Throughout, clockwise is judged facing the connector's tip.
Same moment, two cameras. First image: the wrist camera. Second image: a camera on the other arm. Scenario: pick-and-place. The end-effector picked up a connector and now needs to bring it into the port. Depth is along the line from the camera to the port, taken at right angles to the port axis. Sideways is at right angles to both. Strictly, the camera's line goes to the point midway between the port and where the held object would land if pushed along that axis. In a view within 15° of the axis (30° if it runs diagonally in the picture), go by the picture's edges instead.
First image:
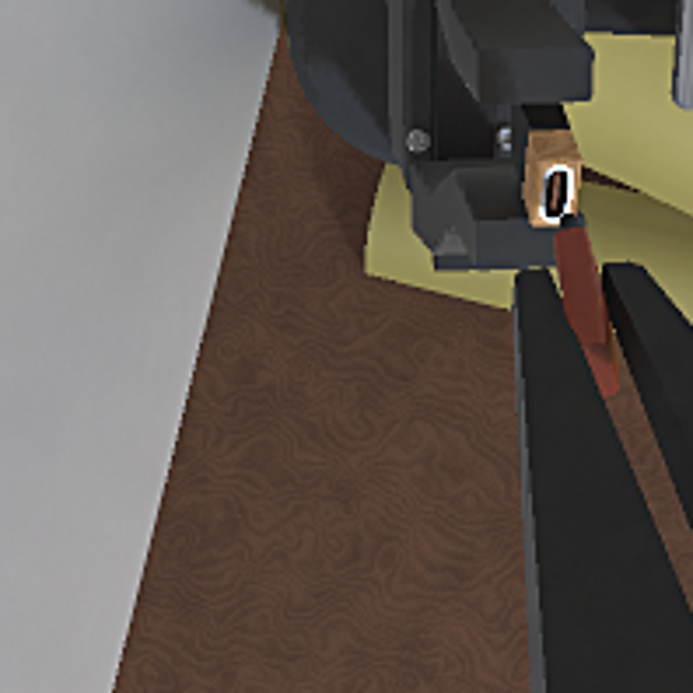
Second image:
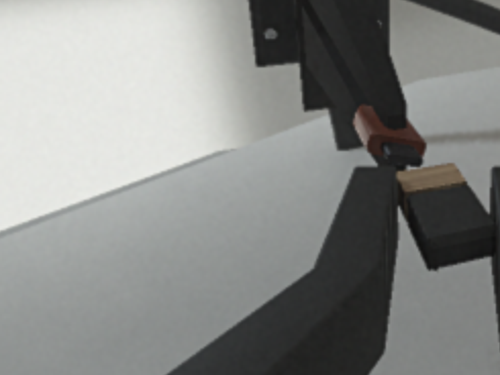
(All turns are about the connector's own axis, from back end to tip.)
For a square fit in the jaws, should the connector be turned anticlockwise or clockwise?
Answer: Anticlockwise
